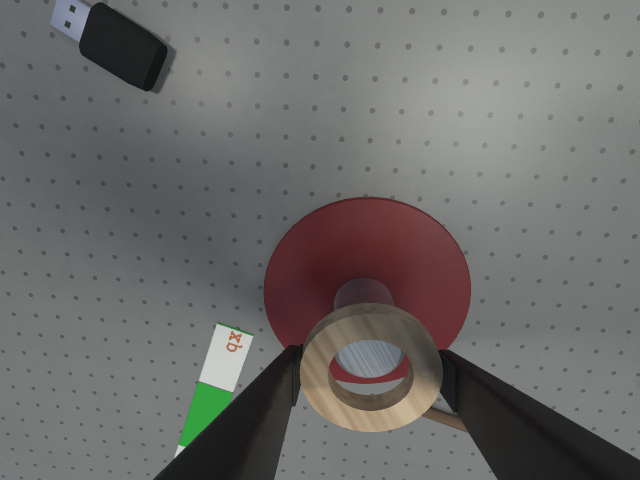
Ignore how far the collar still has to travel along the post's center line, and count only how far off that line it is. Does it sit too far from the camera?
Yes.

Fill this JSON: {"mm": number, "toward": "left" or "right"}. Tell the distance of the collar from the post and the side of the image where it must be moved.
{"mm": 0.7, "toward": "right"}

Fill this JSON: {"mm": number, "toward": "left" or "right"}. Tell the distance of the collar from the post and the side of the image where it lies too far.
{"mm": 0.7, "toward": "left"}
